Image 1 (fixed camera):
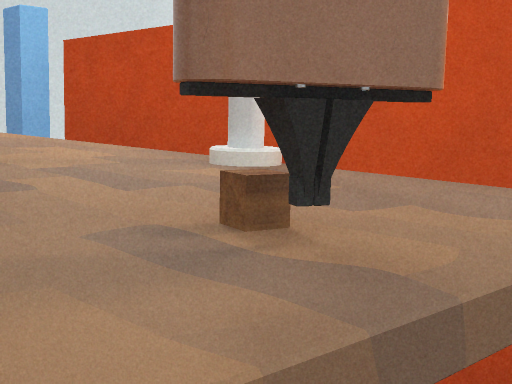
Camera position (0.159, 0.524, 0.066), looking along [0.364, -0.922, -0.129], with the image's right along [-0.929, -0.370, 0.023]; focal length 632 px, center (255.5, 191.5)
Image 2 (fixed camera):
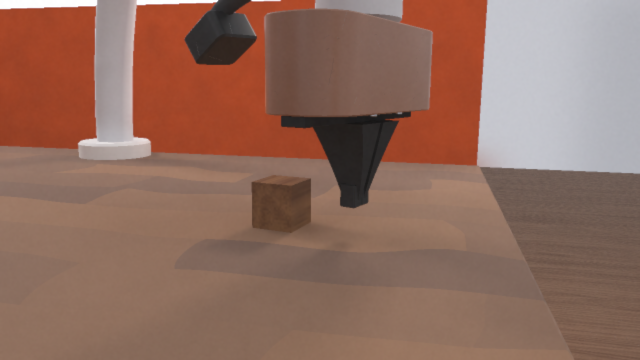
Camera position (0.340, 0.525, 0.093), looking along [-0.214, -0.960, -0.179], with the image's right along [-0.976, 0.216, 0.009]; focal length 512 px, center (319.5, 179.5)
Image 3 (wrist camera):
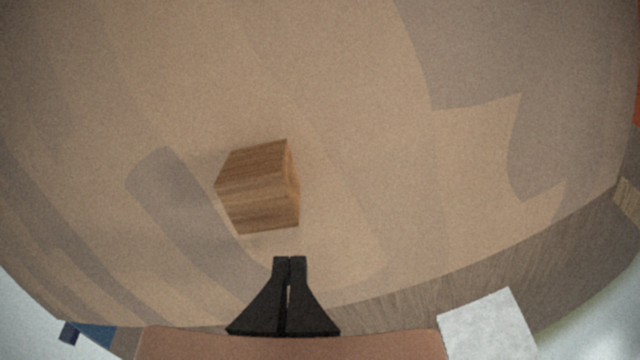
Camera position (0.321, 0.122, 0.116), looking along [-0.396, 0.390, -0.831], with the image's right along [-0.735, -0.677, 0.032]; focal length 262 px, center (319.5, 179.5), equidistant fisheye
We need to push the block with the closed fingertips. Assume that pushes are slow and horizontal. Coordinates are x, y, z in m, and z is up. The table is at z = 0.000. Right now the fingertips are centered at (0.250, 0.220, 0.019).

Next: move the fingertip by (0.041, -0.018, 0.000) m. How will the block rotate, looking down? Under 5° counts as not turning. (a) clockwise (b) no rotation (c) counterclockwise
a

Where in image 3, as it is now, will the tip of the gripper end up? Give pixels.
(247, 207)

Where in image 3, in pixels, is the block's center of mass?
(262, 186)

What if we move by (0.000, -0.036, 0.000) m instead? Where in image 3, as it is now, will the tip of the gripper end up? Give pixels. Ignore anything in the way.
(333, 228)

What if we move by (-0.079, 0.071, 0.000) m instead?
(311, 332)

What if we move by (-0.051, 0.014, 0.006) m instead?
(336, 306)

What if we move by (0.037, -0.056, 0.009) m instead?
(305, 173)

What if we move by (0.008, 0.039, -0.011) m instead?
(247, 269)

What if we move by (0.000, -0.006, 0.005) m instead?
(296, 263)
